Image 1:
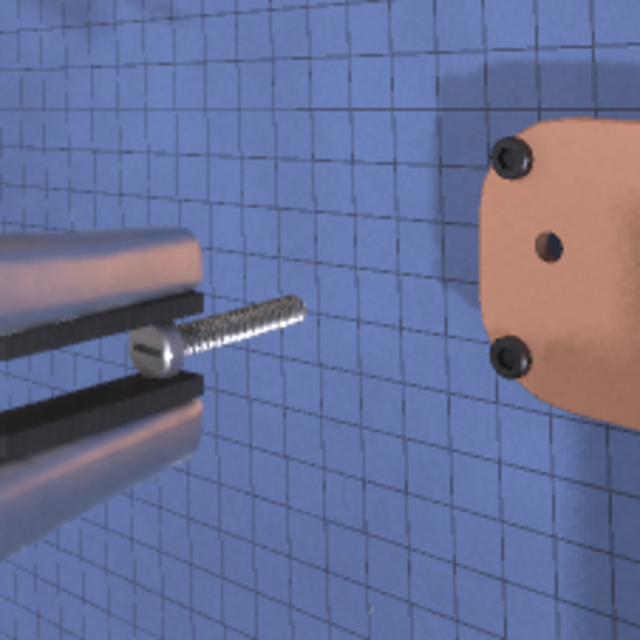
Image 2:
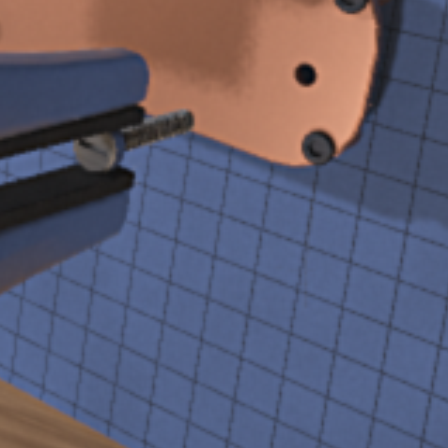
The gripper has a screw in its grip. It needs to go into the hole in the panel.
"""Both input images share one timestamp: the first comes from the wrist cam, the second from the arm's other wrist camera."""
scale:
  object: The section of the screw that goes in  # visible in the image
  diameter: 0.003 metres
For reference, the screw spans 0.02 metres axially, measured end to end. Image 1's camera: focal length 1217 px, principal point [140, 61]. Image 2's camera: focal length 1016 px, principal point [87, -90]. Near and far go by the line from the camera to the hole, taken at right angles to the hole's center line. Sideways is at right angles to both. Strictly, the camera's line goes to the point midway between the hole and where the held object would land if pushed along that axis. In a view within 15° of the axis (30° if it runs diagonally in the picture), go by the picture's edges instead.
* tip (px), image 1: [295, 308]
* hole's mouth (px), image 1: [548, 247]
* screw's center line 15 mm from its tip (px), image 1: [189, 338]
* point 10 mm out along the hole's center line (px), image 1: [502, 257]
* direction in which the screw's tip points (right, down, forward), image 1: [0.75, -0.05, 0.66]
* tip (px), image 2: [185, 120]
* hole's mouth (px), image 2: [305, 74]
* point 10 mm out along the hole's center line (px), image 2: [280, 84]
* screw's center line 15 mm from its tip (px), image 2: [119, 139]
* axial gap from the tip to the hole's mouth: 4.43 cm
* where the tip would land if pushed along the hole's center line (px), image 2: [316, 70]
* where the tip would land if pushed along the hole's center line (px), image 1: [537, 255]
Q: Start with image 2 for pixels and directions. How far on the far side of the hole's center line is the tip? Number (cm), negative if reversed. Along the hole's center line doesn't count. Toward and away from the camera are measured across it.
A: -0.20
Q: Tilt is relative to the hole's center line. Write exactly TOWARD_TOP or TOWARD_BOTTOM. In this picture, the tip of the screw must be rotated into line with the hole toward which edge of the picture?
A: TOWARD_TOP
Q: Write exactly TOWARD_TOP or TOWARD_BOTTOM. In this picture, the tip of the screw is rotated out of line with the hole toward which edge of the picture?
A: TOWARD_BOTTOM
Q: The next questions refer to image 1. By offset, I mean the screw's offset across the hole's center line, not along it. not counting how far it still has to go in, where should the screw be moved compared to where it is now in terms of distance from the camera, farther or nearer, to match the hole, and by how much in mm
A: nearer, 1.9 mm
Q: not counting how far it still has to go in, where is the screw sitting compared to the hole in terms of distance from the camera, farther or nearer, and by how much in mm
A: farther, 1.9 mm
